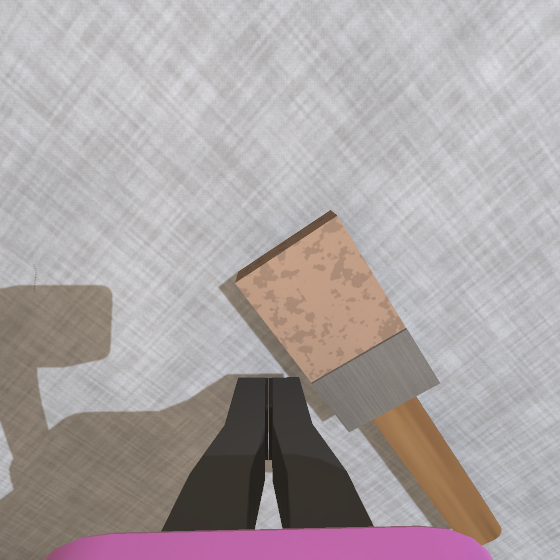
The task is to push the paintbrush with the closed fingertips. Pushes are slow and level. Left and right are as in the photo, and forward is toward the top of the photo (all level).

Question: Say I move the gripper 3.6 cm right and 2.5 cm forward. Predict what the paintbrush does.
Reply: It slides, and turns clockwise by about 25° (seen from above).

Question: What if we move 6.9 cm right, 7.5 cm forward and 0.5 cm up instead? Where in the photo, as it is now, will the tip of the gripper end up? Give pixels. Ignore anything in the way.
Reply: (504, 197)

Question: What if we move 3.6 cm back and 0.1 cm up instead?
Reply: (269, 478)
